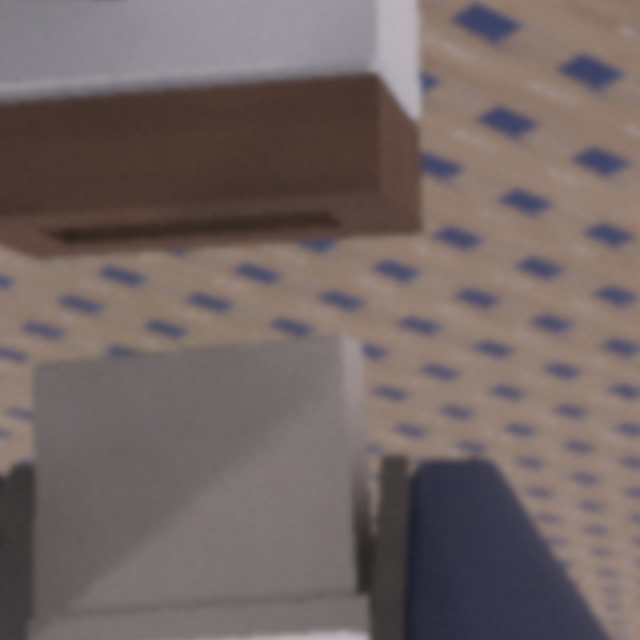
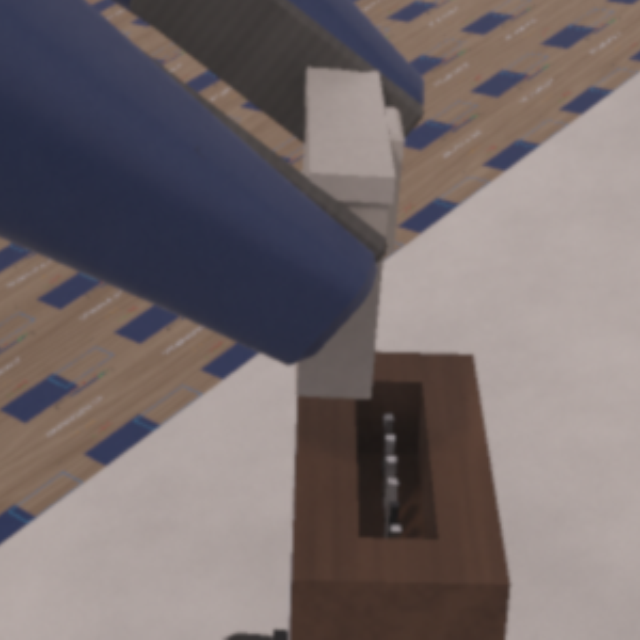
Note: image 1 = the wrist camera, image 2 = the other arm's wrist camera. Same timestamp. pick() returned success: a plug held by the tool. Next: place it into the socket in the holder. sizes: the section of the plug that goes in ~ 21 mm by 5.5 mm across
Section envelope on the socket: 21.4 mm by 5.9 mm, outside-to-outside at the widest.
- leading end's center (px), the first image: [199, 350]
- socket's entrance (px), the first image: [193, 228]
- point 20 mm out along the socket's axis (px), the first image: [188, 514]
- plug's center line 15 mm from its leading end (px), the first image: [207, 585]
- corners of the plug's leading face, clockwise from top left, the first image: [32, 363], [341, 332], [361, 339], [68, 367]
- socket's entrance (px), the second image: [393, 453]
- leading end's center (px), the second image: [329, 331]
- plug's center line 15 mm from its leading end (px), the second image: [344, 155]
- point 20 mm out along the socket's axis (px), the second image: [407, 228]
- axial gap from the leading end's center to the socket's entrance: 9.5 mm
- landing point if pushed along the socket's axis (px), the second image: [324, 434]
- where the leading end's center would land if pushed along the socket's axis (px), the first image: [201, 211]
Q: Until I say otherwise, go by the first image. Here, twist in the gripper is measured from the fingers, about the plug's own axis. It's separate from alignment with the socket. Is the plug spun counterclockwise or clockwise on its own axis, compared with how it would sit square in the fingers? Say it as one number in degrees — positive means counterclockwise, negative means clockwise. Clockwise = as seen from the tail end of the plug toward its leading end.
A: 10
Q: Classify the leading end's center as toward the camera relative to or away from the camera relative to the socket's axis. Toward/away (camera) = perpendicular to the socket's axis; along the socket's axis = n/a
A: toward
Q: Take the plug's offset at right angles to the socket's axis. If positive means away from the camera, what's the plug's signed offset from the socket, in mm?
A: -6.0 mm
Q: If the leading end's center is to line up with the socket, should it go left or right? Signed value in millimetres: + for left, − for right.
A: 0.5
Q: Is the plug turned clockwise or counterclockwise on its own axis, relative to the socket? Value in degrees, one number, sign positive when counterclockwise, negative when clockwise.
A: 1
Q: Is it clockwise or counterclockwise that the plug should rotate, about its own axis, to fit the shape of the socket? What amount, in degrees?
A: clockwise, 1°
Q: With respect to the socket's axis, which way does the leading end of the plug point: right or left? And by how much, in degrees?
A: left, 3°
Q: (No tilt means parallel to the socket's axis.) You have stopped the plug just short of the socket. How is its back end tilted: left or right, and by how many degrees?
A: Right, 3°
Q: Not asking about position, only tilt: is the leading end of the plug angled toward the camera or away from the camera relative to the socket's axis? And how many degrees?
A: toward, 1°
